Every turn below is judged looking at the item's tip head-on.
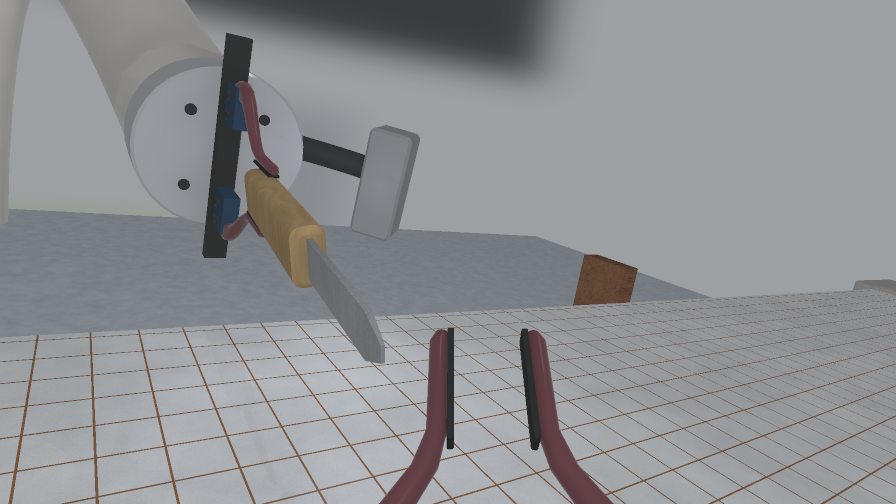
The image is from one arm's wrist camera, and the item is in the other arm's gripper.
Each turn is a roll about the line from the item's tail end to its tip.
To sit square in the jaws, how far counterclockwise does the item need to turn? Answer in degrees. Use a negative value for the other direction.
-12
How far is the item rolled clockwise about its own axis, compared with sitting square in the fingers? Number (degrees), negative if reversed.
-12
